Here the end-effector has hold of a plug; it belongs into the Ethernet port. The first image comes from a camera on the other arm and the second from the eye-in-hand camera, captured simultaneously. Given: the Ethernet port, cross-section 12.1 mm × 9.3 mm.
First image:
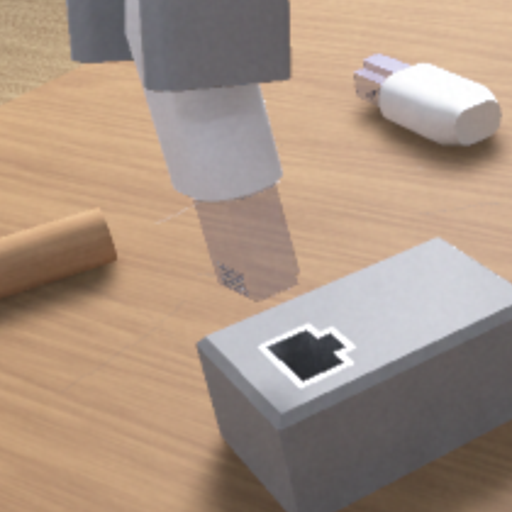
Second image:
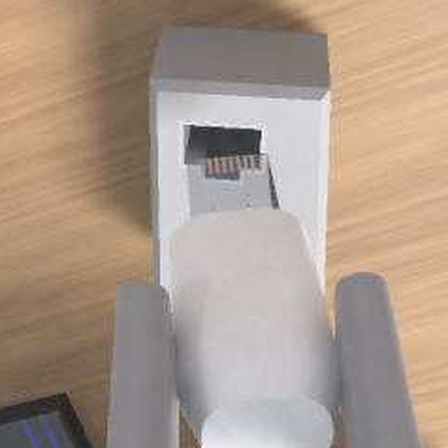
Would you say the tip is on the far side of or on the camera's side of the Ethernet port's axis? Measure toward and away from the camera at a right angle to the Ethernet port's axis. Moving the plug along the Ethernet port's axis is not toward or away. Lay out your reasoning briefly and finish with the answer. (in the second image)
The second image: tip at [227, 175], Ethernet port at [222, 147]
The first image: tip at [257, 285], Ethernet port at [304, 355]
Let g be the gap along the axis, d the offset away from the second image's camera, and s the offset to the right in the second image
s ≈ 1.3 mm
In the second image it looks 3.7 mm out along the axis: 0.55 g + 0.83 d - 0.01 s = 3.7
In the first image it looks 10.8 mm out along the axis: 0.83 g + 0.15 d + 0.53 s = 10.8
Solving: g = 12.9 mm, d = -4.1 mm
Final answer: Camera's side
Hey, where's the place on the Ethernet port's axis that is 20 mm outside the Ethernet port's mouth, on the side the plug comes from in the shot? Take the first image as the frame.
[278, 234]
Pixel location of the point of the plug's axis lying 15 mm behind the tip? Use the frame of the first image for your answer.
[228, 184]
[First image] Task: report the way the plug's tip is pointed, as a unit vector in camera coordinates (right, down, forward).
[0.19, 0.90, 0.40]
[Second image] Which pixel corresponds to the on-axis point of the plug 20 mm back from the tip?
[243, 274]
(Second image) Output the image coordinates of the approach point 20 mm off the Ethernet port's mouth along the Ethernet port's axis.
[211, 231]
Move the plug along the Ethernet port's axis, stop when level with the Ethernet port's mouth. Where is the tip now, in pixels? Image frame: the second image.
[233, 125]
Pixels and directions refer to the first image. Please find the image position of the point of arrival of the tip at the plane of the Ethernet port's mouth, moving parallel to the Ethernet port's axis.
[275, 360]
